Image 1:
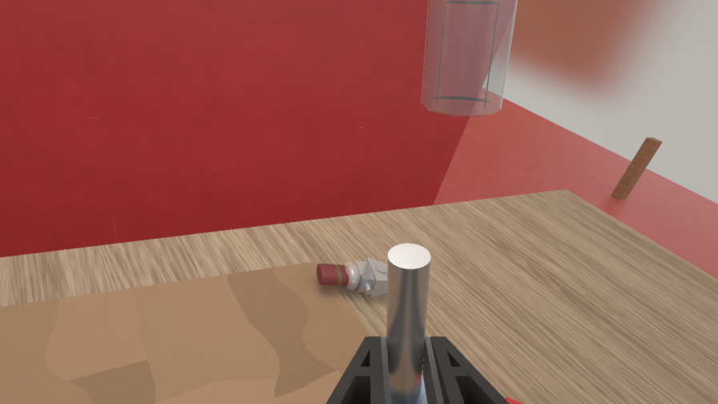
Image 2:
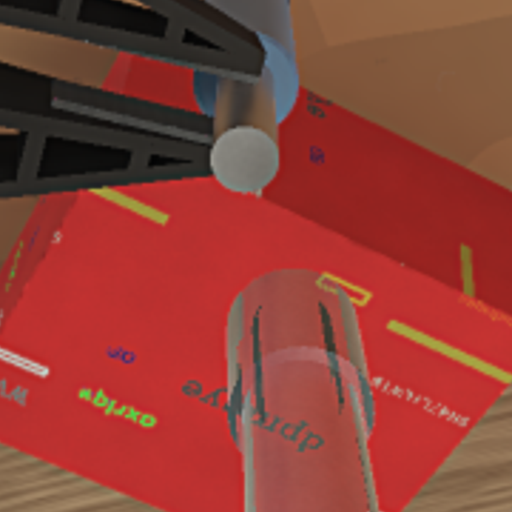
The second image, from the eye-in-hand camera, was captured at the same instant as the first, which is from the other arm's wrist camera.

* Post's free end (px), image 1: (409, 255)
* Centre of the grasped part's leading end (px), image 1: (460, 105)
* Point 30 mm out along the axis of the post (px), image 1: (416, 92)
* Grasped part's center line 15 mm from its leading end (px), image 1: (471, 9)
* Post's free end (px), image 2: (244, 159)
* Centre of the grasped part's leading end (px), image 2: (292, 328)
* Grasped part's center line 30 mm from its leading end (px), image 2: (307, 475)
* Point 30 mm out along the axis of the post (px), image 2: (243, 248)
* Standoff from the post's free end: 25.5 mm
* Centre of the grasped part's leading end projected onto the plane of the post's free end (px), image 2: (286, 243)
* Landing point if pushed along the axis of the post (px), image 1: (448, 232)
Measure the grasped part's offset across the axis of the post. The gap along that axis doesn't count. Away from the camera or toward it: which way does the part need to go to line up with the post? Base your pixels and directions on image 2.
toward
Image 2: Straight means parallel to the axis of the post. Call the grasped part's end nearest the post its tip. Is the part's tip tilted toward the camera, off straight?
Yes.
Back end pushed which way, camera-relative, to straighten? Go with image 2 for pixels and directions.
Toward the camera.
